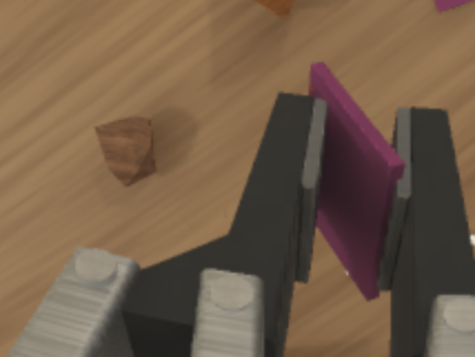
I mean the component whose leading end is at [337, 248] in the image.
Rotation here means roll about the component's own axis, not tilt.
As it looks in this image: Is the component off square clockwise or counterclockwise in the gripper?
Counterclockwise
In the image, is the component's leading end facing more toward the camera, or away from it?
Away
